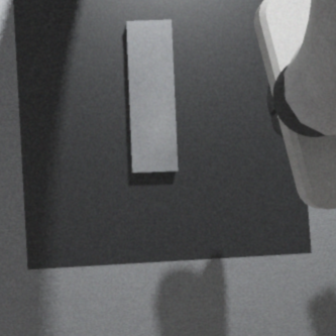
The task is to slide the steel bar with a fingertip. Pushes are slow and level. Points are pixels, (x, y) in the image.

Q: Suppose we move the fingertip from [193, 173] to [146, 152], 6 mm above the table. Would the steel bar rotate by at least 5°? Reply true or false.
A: true
